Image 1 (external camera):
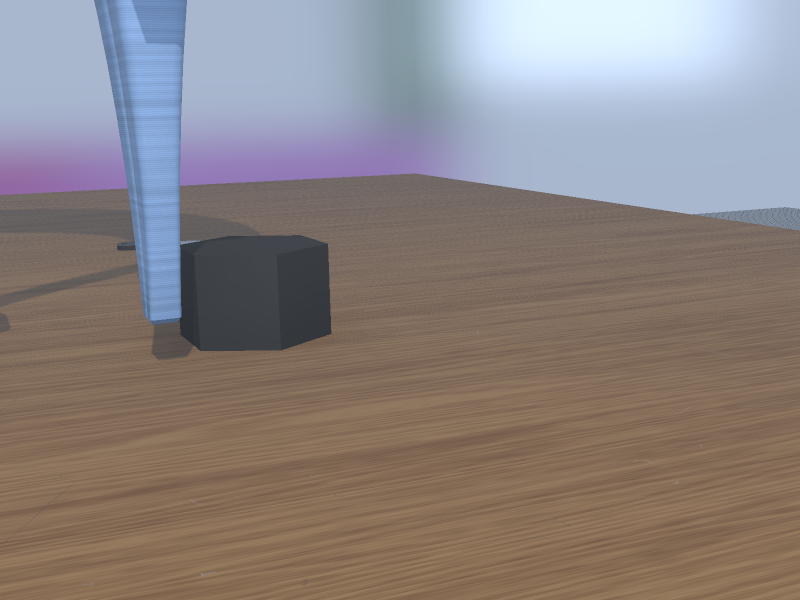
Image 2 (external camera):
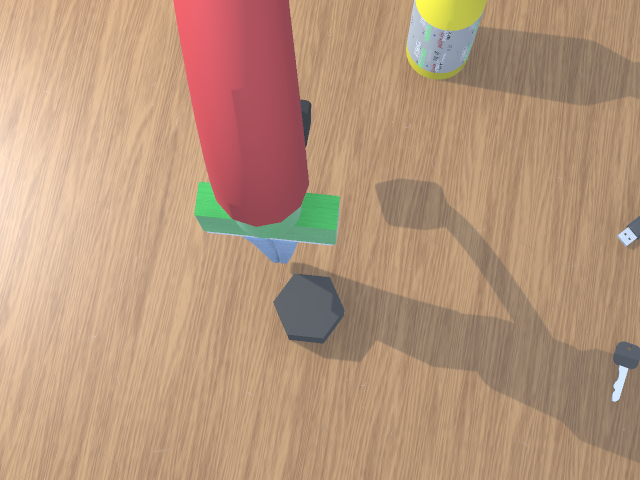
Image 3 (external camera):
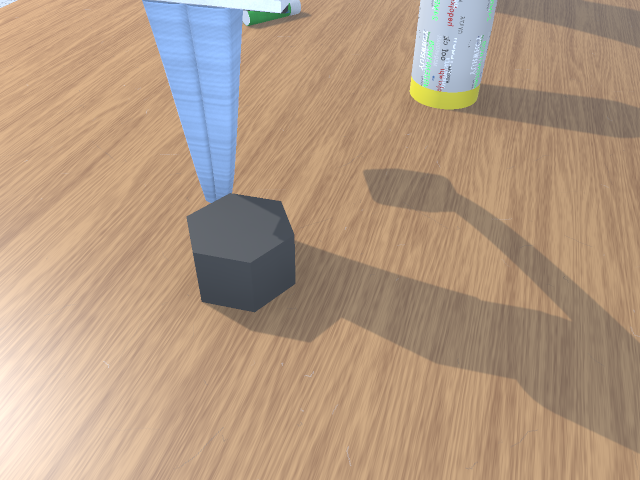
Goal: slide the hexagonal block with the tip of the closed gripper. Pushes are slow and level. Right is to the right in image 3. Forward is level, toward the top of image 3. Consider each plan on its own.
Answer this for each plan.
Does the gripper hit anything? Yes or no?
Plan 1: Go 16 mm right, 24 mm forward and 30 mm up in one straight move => No
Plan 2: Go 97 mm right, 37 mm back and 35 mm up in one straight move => No
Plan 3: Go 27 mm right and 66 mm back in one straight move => Yes
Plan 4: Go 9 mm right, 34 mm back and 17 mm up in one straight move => Yes
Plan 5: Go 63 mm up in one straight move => No
